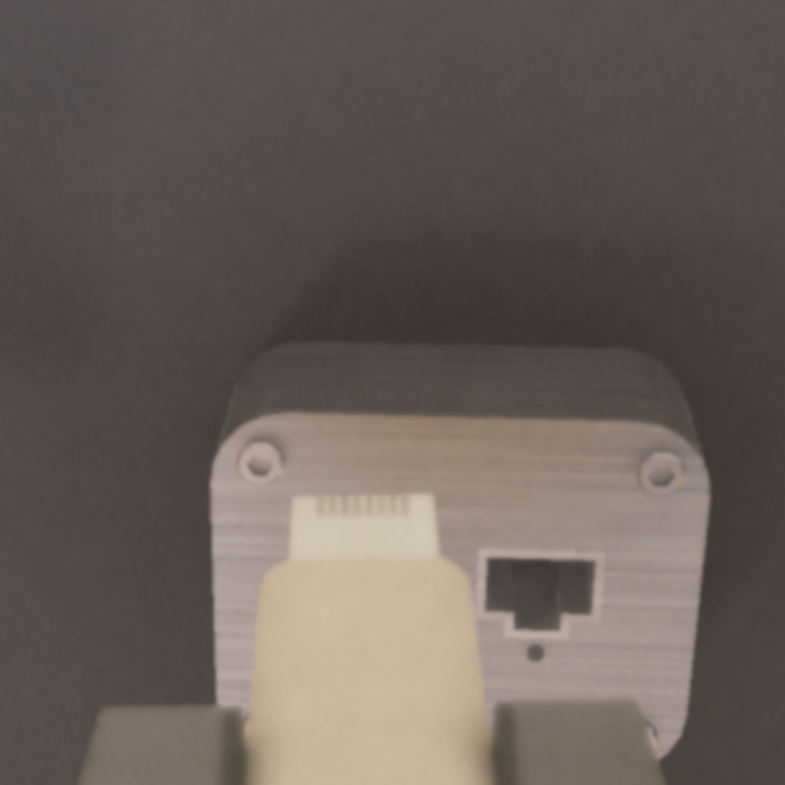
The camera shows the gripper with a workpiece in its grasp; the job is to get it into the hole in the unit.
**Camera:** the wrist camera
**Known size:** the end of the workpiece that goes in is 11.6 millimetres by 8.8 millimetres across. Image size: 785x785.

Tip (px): (363, 529)
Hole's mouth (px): (539, 586)
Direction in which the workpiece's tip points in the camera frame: [0.01, -0.47, 0.88]
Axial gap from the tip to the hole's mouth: 41.1 mm
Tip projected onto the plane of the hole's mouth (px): (379, 355)

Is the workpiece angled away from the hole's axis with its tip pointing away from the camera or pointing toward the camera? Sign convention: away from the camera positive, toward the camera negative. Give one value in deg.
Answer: -1

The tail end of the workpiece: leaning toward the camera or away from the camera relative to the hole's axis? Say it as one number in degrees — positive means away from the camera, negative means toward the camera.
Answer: 1

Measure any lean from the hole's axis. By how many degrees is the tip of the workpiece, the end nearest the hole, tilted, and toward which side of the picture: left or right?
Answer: 3° to the left

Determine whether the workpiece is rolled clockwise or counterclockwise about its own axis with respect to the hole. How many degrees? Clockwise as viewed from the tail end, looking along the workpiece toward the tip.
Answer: 2° counterclockwise

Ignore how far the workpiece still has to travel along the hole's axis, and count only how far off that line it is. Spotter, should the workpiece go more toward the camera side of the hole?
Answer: No

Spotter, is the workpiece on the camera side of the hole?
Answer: Yes
